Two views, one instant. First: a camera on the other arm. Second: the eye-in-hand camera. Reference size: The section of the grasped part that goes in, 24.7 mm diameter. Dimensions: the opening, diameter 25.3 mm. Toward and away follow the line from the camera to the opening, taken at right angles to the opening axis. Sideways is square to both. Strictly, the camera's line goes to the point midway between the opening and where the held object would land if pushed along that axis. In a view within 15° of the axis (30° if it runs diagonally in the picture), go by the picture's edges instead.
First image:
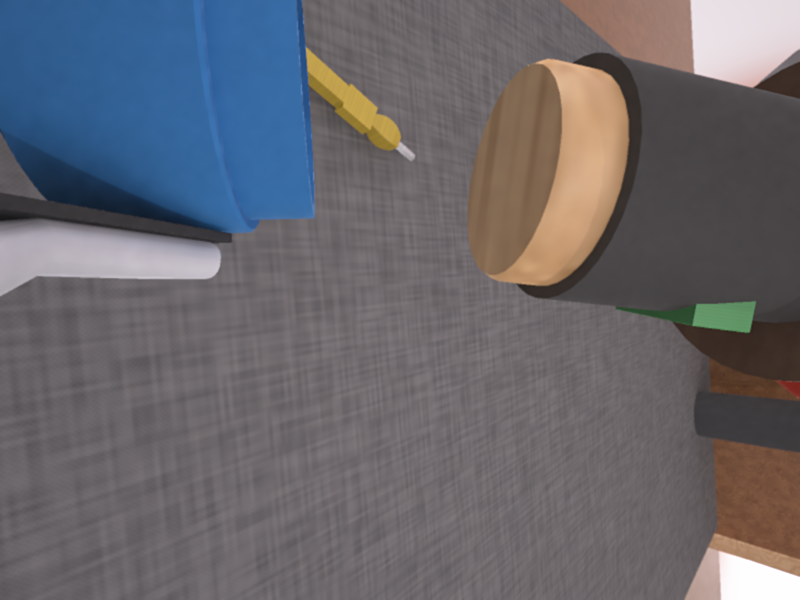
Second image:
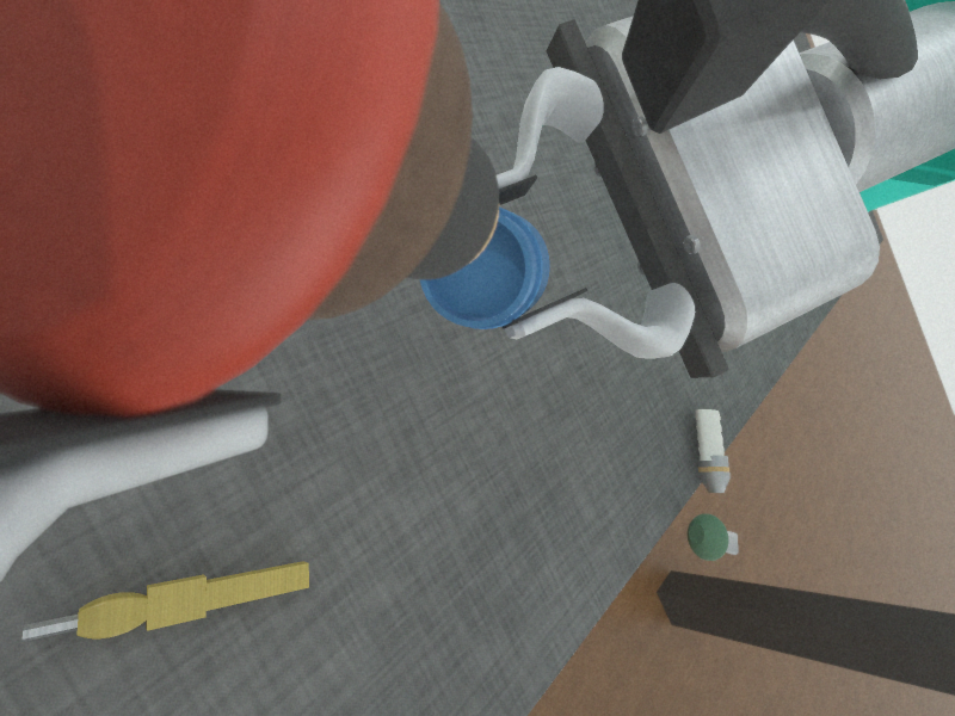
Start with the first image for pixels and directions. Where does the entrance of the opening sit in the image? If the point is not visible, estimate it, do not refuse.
[306, 96]

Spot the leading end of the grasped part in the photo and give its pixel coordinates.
[504, 175]

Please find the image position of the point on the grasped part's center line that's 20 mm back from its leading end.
[650, 200]

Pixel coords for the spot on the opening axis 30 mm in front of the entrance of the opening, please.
[541, 101]

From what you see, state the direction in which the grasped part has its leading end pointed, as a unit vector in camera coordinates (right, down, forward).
[-0.98, -0.09, -0.20]

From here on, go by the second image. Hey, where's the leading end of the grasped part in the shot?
[441, 211]

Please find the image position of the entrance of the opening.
[473, 269]

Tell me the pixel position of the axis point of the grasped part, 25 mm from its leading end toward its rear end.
[372, 175]

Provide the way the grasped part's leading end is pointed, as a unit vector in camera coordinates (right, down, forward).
[0.34, -0.07, 0.94]

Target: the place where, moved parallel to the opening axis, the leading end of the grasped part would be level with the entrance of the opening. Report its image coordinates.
[471, 219]

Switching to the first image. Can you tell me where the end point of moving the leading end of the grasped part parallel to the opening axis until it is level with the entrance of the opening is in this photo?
[309, 177]

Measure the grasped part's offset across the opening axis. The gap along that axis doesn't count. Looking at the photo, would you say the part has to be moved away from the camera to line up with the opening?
Yes

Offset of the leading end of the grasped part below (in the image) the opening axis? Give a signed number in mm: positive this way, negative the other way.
9
